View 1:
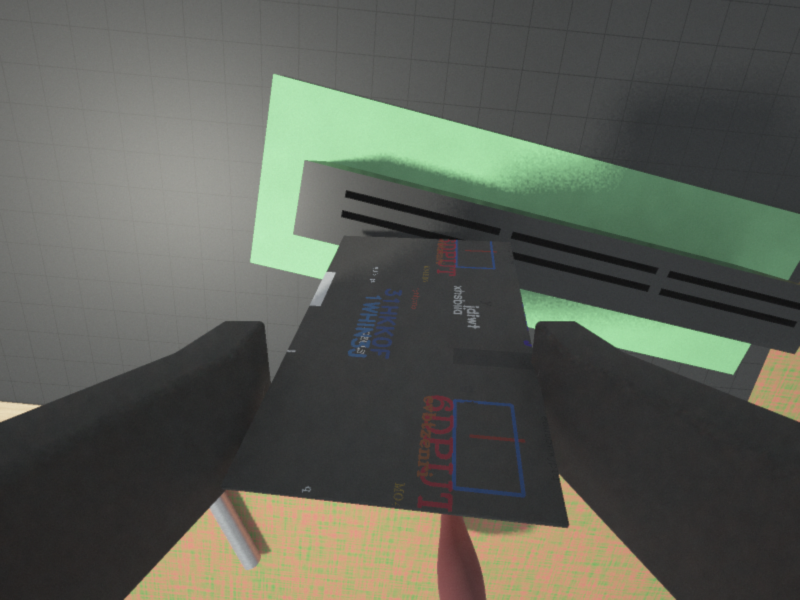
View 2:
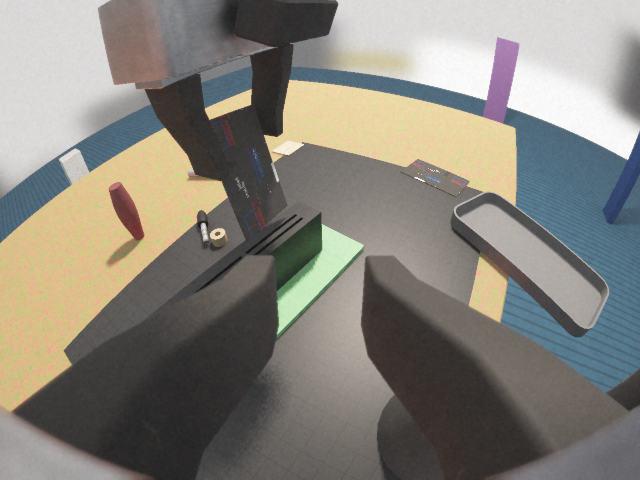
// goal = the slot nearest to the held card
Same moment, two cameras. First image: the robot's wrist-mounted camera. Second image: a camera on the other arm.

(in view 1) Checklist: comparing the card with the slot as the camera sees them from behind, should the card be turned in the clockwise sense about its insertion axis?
Yes

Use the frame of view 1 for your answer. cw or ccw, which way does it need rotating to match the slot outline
cw

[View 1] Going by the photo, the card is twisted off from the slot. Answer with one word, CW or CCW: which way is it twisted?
CCW

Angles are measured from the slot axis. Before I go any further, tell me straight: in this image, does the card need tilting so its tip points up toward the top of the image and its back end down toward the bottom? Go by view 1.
No

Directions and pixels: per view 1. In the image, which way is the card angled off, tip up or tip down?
Tip up

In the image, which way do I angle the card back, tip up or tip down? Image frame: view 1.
Tip down

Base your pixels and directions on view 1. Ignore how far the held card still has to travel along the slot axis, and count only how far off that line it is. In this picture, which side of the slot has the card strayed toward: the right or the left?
It has strayed toward the right.

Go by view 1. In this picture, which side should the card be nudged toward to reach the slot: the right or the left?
It should be nudged toward the left.

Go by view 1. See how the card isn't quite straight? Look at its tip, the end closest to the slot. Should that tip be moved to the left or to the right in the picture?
Left
